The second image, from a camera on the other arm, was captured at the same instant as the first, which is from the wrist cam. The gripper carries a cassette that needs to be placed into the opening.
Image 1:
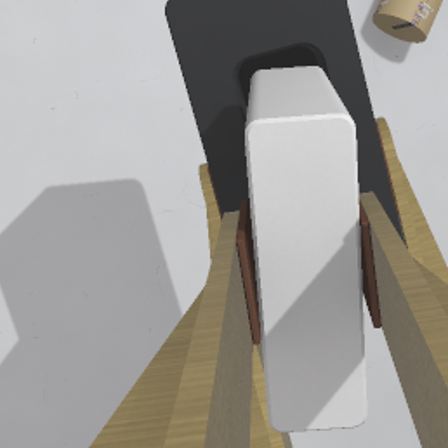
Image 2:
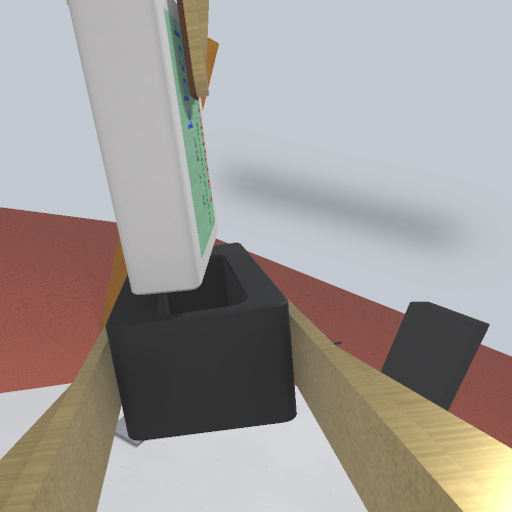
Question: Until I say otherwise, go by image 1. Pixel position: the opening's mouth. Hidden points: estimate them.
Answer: x=304, y=170
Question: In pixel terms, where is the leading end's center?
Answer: x=294, y=182
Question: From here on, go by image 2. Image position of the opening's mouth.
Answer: x=195, y=278
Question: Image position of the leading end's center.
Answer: x=182, y=257
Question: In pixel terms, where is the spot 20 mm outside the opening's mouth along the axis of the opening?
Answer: x=186, y=212
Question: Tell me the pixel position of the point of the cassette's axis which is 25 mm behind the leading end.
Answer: x=168, y=171
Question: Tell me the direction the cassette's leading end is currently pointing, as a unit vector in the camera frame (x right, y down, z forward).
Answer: [0.17, 0.91, 0.38]
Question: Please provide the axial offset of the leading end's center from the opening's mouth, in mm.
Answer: 7.3 mm
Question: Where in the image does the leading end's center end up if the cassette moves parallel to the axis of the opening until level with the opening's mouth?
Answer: x=185, y=280
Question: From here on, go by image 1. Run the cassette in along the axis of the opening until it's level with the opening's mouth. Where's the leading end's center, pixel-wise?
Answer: x=293, y=177
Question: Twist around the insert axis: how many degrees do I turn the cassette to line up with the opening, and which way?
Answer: 11°, counterclockwise
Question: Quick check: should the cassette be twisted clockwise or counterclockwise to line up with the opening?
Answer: counterclockwise
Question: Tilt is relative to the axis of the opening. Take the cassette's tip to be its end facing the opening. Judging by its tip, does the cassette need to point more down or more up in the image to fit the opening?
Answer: down
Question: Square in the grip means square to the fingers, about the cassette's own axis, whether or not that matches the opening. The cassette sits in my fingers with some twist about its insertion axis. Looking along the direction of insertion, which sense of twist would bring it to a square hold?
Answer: Counterclockwise
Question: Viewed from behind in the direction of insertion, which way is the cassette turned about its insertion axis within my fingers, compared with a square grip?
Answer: Clockwise
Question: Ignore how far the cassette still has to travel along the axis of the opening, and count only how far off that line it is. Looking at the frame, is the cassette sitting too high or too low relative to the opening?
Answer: Too low
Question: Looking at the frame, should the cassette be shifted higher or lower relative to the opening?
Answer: Higher
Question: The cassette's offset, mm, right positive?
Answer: -2.7 mm
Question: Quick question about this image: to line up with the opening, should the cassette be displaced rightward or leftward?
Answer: It should be displaced rightward.
